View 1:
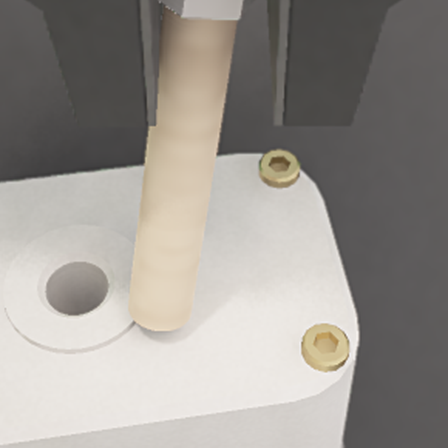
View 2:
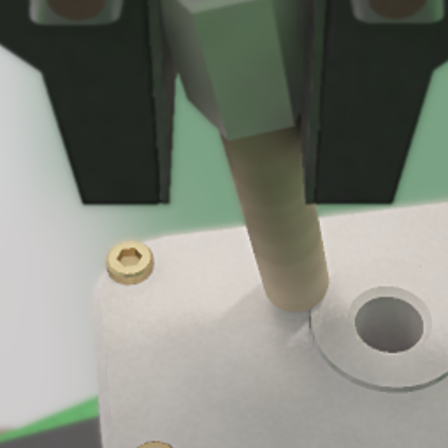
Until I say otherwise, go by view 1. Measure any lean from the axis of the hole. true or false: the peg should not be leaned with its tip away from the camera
false

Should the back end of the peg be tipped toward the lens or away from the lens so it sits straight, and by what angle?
Toward the lens, 13.4°

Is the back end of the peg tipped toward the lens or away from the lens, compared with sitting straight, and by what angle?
Away from the lens, 13.4°

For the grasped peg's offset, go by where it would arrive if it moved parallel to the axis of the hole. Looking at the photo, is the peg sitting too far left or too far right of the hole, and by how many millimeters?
Too far right, 10 mm

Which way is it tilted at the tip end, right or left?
left

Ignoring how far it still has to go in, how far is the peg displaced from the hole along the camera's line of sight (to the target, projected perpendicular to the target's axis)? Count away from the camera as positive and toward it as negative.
-7 mm
